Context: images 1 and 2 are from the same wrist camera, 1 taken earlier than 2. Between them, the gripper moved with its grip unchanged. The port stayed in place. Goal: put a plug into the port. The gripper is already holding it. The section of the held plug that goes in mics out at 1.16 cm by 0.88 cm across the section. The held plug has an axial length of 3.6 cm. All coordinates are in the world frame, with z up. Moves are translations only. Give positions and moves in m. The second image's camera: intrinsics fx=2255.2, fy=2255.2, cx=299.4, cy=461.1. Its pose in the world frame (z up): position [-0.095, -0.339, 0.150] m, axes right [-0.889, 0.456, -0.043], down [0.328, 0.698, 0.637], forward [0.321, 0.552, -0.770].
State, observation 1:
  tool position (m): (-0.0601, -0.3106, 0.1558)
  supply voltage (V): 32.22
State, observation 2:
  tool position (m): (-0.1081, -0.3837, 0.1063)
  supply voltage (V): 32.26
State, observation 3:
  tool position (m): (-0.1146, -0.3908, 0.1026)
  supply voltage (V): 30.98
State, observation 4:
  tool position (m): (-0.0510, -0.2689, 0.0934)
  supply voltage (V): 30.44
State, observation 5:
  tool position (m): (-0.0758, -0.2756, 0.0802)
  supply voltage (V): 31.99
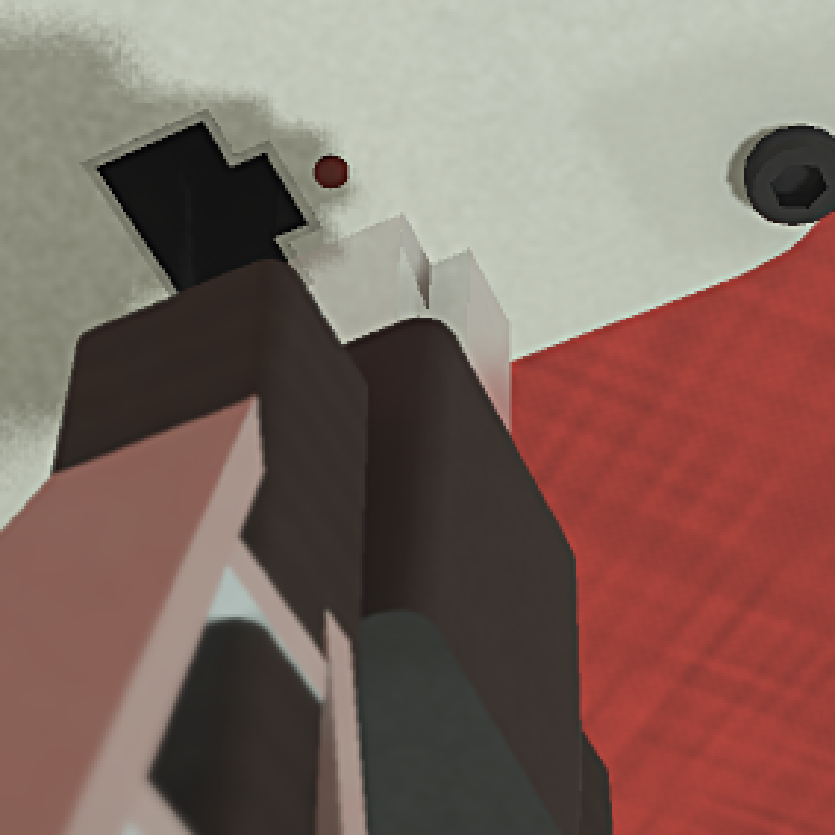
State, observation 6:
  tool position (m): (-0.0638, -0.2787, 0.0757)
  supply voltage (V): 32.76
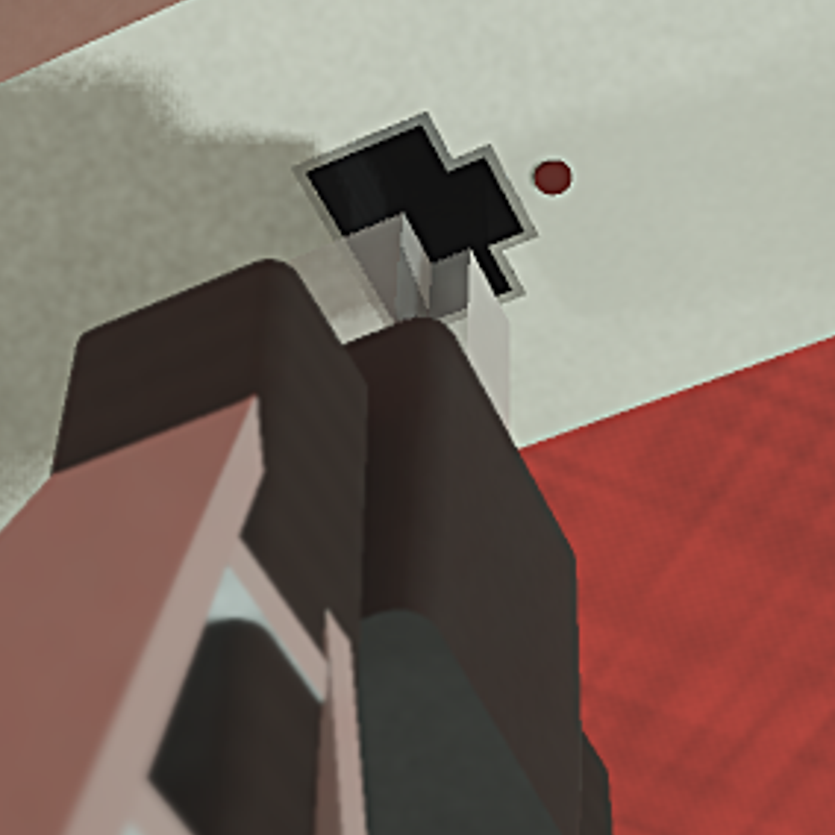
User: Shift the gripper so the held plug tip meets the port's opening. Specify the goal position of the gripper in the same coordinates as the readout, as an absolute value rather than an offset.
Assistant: (-0.0647, -0.2787, 0.0678)
